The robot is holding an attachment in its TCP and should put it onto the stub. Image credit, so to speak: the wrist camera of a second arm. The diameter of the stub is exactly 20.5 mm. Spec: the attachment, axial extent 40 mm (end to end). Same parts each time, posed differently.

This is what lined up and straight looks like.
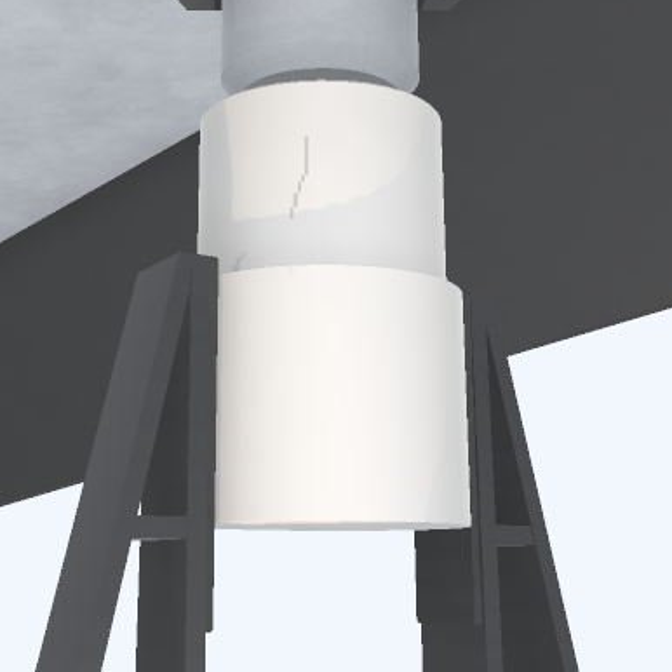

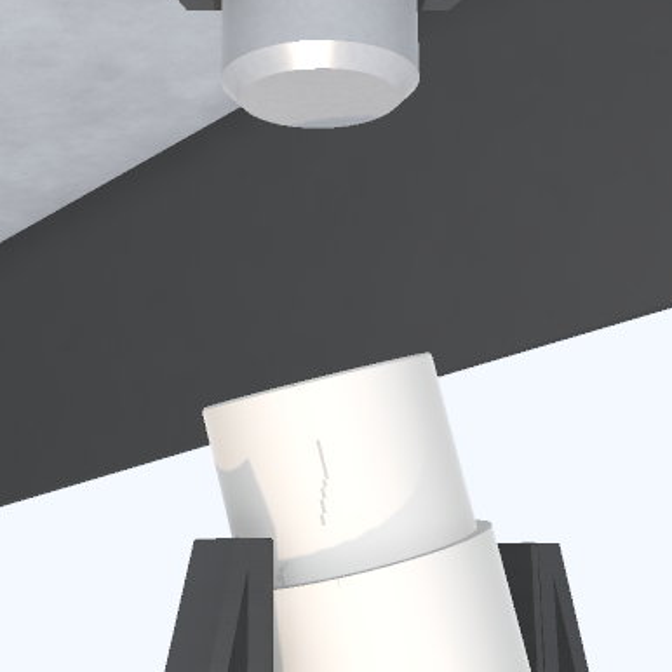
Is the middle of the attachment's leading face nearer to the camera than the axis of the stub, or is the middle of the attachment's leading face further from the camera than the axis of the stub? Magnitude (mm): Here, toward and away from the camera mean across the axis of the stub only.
8.7 mm further

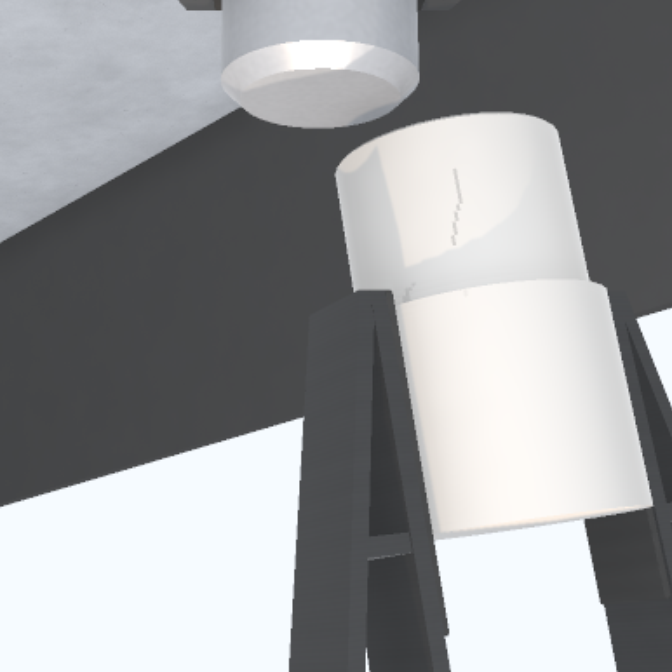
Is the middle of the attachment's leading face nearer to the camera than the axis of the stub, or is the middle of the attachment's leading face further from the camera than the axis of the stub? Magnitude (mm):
10.9 mm further
